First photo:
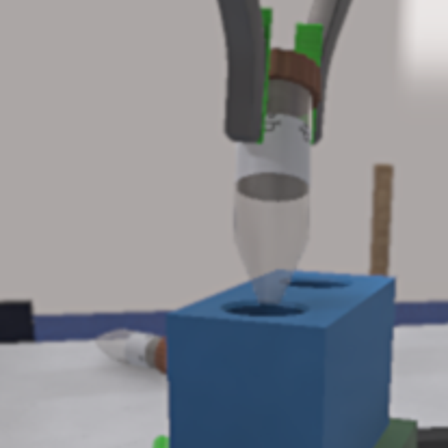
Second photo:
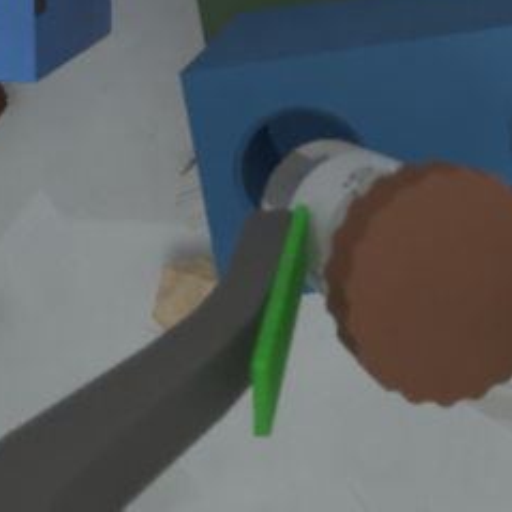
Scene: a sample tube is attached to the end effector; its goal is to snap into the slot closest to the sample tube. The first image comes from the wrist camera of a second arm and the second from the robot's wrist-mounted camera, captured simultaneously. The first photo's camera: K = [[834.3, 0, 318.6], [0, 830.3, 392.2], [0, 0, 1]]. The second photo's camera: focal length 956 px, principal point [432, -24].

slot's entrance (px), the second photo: [302, 174]
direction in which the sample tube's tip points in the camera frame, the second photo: [-0.39, 0.04, 0.92]
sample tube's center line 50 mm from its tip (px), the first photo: [274, 130]
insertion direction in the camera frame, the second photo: [-0.01, -0.15, 0.99]
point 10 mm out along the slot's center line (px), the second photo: [294, 196]
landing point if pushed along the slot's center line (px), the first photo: [269, 309]
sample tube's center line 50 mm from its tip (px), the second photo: [399, 251]
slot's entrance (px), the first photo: [265, 307]
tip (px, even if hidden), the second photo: [295, 186]
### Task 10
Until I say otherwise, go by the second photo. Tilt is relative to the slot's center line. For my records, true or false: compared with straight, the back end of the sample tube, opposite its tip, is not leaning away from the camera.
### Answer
True
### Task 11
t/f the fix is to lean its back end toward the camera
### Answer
false
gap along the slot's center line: 1 mm
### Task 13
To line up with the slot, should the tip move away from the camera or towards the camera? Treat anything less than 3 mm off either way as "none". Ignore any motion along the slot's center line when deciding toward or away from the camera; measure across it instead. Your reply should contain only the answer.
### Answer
none
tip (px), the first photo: [269, 304]
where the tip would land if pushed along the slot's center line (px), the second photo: [296, 183]
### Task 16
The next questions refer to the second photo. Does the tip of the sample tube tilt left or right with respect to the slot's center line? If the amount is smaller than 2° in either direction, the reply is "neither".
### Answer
left
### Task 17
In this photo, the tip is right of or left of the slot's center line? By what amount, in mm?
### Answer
0 mm
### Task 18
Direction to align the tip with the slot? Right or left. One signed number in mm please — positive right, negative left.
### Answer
0
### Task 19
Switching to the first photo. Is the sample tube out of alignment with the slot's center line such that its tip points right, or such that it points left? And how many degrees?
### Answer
left, 1°
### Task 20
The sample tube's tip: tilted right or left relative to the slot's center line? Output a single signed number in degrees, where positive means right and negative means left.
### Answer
-1
